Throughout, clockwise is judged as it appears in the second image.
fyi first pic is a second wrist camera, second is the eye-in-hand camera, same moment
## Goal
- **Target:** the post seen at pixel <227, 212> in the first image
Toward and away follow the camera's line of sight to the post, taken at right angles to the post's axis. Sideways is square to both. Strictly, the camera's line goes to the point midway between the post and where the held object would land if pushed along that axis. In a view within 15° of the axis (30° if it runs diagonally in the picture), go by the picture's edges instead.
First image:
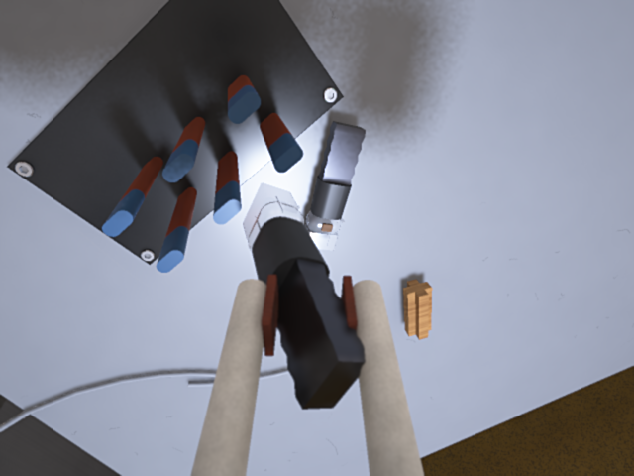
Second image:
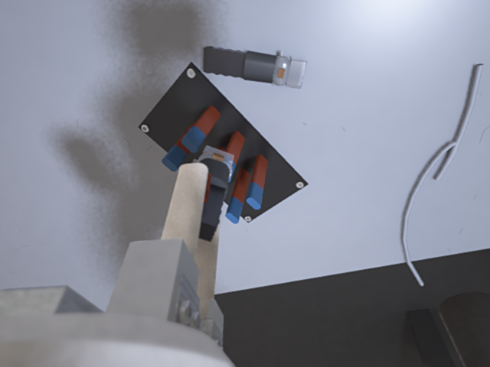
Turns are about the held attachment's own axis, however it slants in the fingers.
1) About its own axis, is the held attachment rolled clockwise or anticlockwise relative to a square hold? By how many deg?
clockwise, 28°
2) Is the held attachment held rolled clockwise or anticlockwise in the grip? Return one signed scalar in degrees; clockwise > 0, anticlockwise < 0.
28
